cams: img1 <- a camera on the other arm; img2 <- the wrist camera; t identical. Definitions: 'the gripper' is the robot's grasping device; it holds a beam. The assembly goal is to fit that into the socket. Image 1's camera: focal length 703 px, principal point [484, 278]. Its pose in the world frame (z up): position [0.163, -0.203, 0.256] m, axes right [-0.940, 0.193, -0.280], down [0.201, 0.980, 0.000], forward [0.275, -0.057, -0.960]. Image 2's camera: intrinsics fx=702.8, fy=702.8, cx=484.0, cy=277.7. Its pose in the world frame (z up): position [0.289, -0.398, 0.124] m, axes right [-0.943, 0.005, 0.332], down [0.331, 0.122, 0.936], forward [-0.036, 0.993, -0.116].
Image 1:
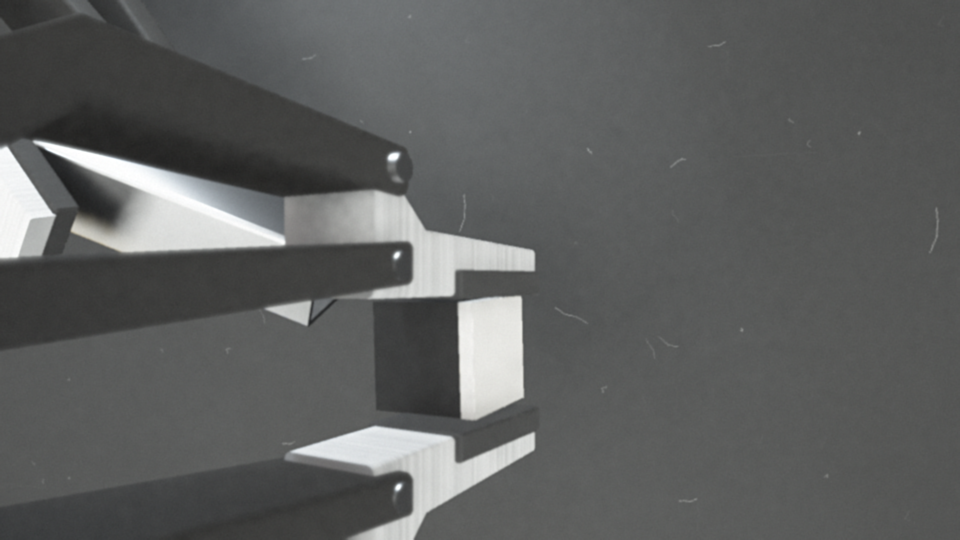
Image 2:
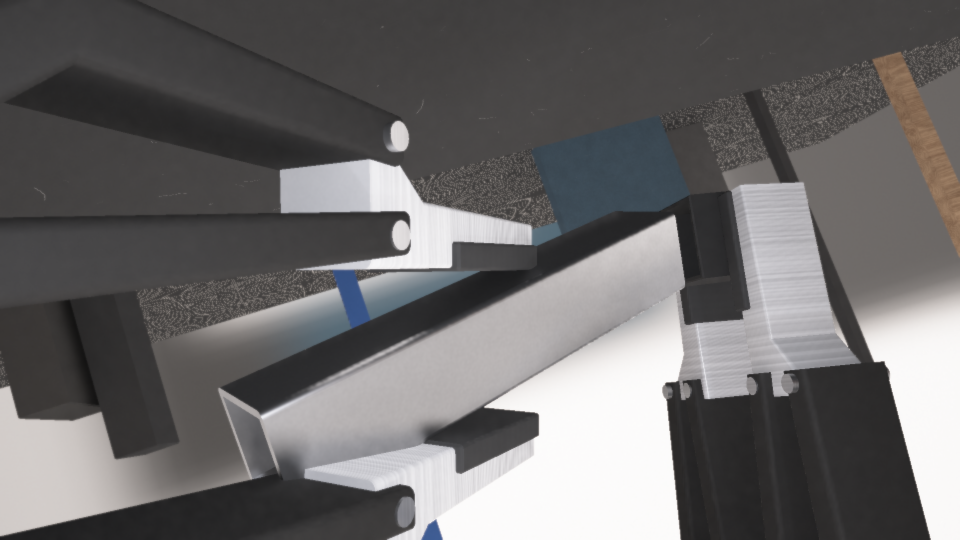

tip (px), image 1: [333, 273]
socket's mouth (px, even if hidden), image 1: [403, 348]
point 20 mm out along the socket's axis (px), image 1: [333, 344]
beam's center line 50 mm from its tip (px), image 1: [146, 201]
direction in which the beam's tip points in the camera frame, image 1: [0.93, 0.35, -0.13]
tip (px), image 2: [647, 249]
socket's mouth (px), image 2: [676, 244]
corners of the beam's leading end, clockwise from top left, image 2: [610, 211], [674, 211], [686, 289], [623, 282]
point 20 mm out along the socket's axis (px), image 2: [610, 251]
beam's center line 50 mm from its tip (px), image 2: [504, 323]
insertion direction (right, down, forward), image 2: [0.97, -0.11, 0.20]
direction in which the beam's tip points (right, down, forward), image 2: [0.75, -0.34, 0.57]
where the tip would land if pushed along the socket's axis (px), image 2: [707, 242]
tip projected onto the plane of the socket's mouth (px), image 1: [394, 273]
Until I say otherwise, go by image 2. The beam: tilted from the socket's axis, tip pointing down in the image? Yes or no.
no
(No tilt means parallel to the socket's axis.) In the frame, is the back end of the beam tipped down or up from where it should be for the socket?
down
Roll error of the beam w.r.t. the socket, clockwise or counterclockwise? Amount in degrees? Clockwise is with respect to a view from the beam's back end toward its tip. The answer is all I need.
clockwise, 19°
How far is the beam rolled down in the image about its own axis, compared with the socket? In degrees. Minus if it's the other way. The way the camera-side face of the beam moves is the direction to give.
19
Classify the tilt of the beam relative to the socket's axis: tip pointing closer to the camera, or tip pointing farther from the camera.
farther
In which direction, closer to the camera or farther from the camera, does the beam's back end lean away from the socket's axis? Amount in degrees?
closer, 25°
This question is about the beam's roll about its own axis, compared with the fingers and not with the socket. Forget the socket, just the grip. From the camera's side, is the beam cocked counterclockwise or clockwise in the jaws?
clockwise
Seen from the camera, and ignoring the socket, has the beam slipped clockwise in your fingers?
Yes
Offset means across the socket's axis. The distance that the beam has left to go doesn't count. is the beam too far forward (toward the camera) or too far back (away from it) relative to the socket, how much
too far forward, 17.2 mm
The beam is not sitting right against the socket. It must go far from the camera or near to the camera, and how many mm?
Far from the camera, by 17.2 mm.
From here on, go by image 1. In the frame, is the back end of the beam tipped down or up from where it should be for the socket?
up
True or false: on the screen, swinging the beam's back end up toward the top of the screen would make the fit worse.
True
